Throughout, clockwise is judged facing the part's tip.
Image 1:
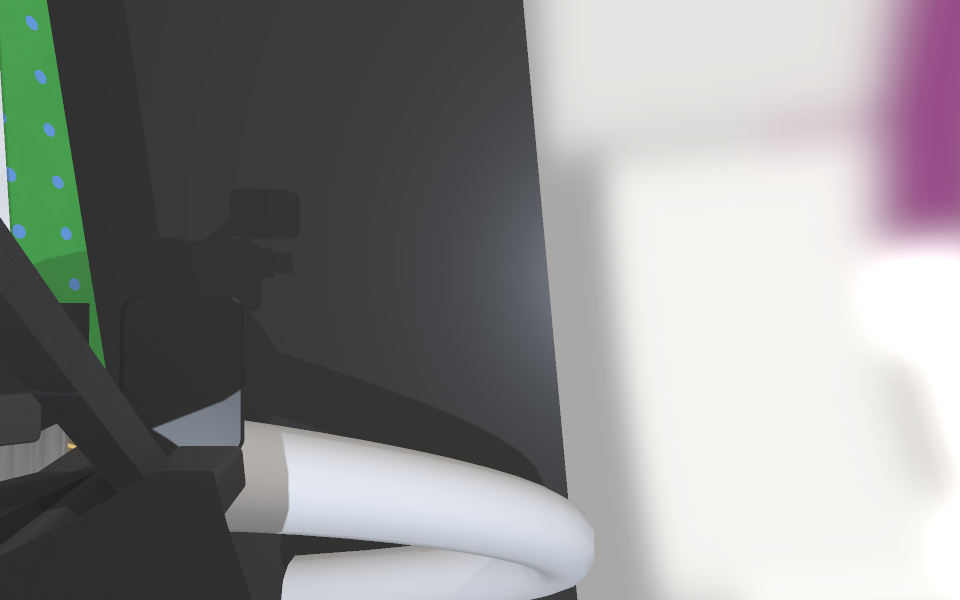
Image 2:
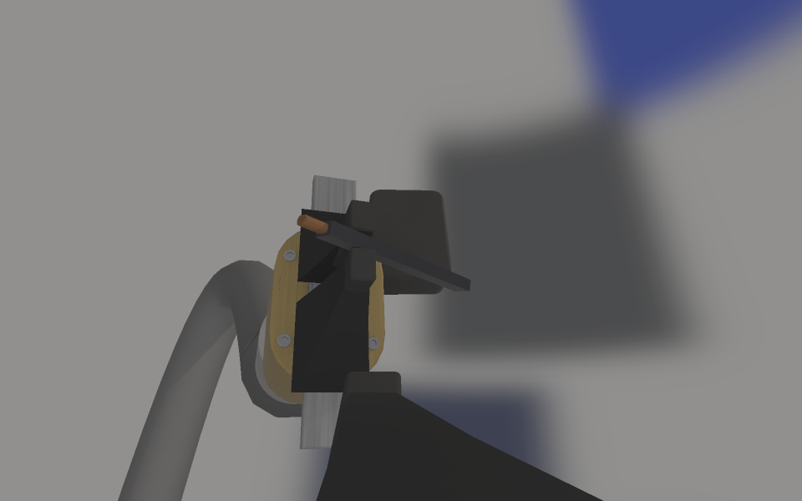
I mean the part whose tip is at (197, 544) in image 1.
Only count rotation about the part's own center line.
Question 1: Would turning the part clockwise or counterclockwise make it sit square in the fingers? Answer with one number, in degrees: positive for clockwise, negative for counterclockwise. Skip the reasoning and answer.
-15.3
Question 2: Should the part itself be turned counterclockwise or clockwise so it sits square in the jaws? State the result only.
counterclockwise
